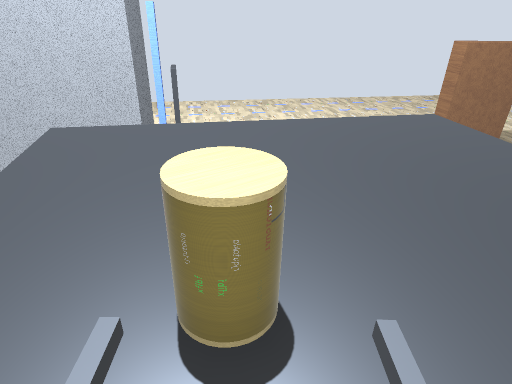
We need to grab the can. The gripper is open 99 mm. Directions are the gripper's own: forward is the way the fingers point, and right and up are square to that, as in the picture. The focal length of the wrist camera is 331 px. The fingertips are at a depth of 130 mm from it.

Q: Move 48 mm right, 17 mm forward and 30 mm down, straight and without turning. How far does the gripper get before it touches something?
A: All the way

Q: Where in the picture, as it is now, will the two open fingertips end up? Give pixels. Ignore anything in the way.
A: (245, 339) and (448, 340)

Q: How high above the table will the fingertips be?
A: 52 mm

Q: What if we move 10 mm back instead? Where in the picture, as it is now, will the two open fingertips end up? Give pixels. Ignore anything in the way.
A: (111, 348) and (383, 350)
